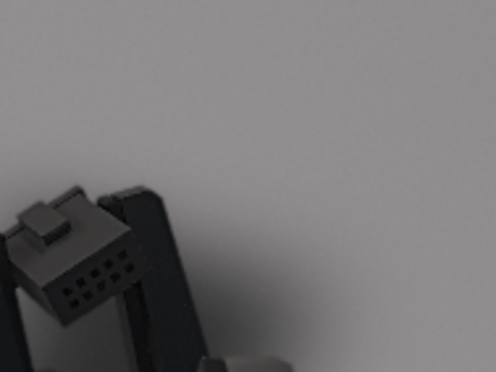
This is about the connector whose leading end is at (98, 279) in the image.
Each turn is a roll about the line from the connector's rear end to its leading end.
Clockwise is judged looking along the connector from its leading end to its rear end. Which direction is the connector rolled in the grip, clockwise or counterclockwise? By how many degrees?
Counterclockwise, 17 deg
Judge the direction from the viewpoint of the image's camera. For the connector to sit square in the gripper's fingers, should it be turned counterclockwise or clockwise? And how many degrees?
Clockwise, 17 deg
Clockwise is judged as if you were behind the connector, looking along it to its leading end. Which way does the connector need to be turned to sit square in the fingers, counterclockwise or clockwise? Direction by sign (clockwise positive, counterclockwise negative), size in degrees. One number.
-17
